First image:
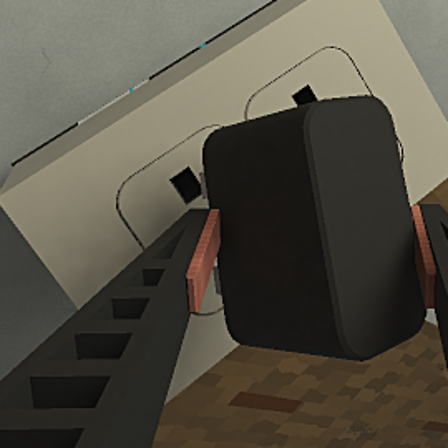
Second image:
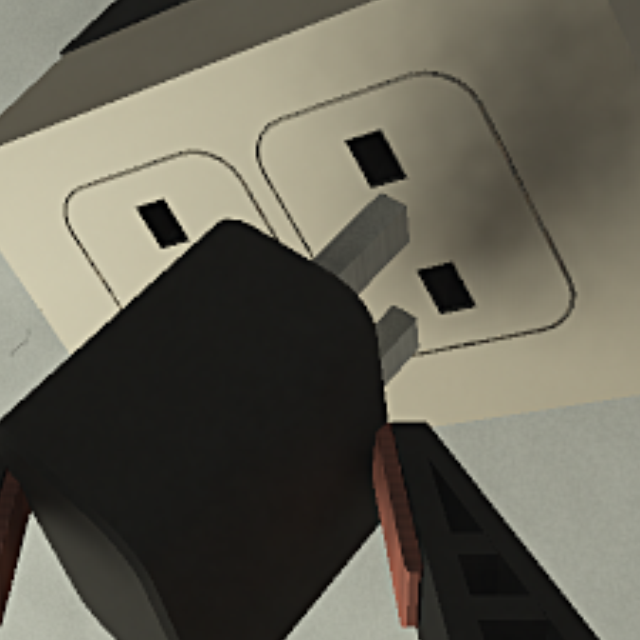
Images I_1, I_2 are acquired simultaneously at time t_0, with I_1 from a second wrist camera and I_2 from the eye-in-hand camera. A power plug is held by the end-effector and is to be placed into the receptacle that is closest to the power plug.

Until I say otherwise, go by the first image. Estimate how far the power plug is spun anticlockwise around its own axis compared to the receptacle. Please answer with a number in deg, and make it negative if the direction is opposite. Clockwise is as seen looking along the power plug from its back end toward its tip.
-29
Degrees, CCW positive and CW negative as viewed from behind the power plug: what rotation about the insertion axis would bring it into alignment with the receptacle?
29°
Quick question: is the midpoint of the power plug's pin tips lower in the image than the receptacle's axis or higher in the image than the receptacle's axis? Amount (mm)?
Higher, 0.3 mm
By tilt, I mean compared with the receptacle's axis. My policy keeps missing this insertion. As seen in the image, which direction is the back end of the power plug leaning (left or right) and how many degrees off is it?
Right, 23 degrees
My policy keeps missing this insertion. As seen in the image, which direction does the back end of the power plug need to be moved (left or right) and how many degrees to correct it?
Left, 23 degrees
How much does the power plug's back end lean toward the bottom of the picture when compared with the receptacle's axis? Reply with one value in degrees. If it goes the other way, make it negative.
-15
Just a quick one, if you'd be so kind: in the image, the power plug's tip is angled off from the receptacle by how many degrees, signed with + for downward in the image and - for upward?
+15°
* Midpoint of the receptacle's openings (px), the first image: [211, 220]
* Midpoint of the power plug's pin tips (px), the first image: [213, 230]
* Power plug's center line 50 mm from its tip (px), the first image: [359, 219]
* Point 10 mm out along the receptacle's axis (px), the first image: [218, 231]
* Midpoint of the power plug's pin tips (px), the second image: [403, 272]
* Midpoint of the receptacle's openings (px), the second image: [411, 225]
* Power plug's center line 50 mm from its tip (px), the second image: [123, 567]
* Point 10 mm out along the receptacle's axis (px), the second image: [394, 269]
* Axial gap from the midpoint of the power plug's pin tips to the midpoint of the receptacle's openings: 9.9 mm
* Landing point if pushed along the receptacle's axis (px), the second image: [419, 228]
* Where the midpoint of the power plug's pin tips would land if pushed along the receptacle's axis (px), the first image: [206, 219]
